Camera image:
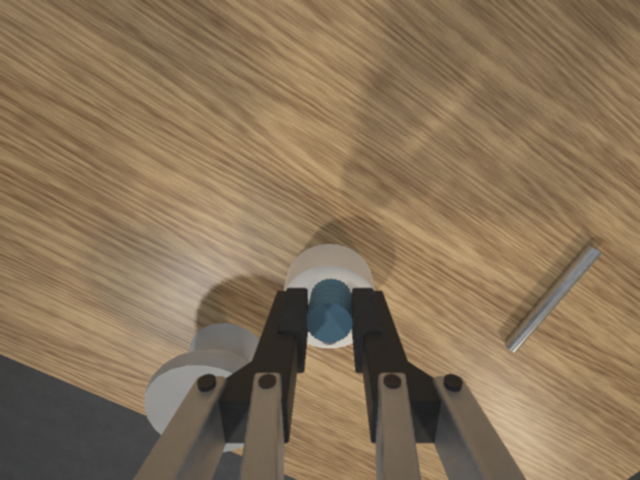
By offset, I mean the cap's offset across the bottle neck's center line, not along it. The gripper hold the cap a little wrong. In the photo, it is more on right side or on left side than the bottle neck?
Right side
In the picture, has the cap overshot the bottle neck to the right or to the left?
It has overshot to the right.
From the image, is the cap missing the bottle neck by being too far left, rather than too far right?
No
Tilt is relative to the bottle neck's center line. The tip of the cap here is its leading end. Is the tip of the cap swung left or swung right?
It's swung right.
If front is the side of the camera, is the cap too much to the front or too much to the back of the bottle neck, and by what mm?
Too much to the front, 21 mm.
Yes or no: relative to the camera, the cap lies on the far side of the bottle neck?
No
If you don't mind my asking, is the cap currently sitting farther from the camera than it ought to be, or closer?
closer
